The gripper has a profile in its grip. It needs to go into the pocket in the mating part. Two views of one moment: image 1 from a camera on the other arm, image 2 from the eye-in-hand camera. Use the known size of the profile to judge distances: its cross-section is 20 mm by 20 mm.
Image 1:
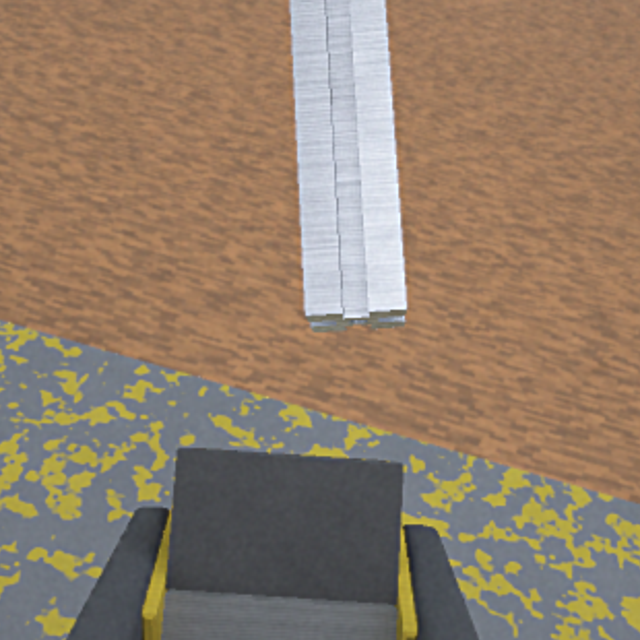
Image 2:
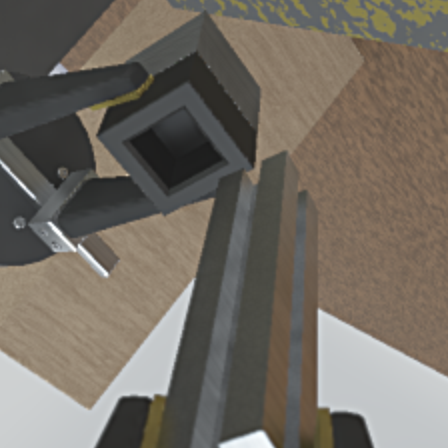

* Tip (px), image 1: (357, 321)
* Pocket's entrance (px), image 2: (175, 153)
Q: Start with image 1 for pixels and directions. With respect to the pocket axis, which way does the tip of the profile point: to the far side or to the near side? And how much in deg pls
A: 2° to the near side
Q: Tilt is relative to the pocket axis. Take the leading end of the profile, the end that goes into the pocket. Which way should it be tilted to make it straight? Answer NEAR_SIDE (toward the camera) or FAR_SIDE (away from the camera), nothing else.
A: FAR_SIDE
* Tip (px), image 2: (269, 194)
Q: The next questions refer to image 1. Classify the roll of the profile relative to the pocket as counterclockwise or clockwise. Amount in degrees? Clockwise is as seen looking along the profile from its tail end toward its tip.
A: 6° clockwise
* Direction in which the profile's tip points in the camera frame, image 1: [0.04, 0.98, -0.18]
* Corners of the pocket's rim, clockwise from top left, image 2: (127, 143), (183, 111), (223, 162), (168, 192)
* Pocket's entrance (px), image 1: (290, 454)
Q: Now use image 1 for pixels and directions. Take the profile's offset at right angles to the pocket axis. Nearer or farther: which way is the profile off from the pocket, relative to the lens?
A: Farther
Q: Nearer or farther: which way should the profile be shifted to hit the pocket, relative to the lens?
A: Nearer
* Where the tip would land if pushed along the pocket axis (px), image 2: (271, 142)
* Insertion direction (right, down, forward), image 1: [-0.07, 0.99, -0.14]
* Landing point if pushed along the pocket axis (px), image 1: (349, 457)
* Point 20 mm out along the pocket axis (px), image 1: (297, 340)
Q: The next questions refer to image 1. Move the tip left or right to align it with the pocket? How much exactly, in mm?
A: 11.1 mm left
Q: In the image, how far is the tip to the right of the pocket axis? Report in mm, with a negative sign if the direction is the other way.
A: 11.1
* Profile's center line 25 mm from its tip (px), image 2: (263, 241)
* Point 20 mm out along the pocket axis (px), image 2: (167, 189)
